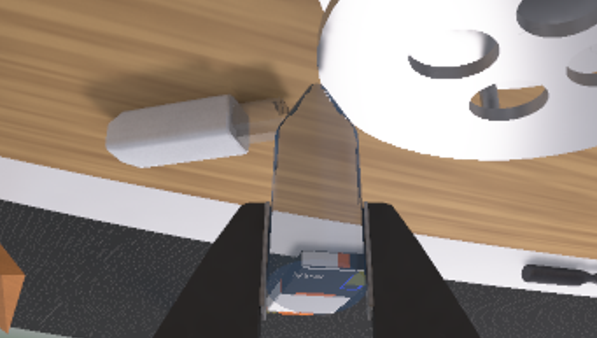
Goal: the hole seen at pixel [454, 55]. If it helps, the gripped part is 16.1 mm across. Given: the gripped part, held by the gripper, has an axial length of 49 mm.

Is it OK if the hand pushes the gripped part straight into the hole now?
Not yet. Tilt the gripped part's back end 19° away from the camera, pivoting on its tip. Shift the gripped part 28.6 mm right and 6.0 mm towards the camera. Then guide it straight in.
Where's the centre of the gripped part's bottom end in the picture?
(316, 90)
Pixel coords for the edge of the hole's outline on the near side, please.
(456, 28)
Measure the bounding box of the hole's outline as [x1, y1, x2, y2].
[408, 28, 499, 80]
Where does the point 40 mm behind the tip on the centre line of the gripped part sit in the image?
(316, 246)
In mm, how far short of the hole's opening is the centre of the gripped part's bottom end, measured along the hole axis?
2.4 mm
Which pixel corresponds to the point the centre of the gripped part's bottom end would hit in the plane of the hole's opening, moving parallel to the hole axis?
(316, 80)
